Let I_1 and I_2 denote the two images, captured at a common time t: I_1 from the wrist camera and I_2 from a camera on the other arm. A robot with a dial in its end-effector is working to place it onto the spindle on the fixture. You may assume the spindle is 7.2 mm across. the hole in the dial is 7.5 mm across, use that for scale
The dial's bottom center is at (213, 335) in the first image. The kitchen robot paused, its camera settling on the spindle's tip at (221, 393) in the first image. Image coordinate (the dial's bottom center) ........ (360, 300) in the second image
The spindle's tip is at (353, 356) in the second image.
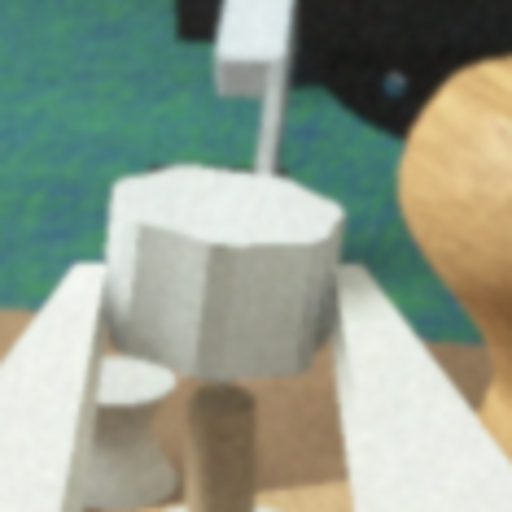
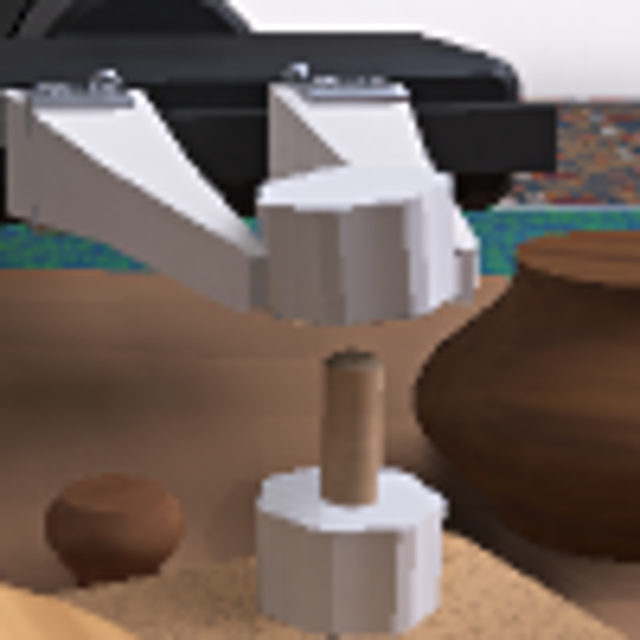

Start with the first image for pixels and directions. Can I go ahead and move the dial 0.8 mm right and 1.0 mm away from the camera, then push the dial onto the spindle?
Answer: No. Tilt the dial's tail end 6° left, pivoting on its bottom. Then make that move, and push it straight on.
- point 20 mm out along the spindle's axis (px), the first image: (221, 207)
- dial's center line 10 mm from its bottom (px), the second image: (353, 219)
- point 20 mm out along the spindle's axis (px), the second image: (359, 193)
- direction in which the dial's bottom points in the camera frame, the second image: [0.11, 0.95, 0.30]
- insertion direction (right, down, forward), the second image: [0.00, 0.95, 0.30]
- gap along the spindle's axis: 6.7 mm
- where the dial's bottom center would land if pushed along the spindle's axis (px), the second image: (358, 353)
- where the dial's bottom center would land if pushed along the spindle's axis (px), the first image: (213, 397)
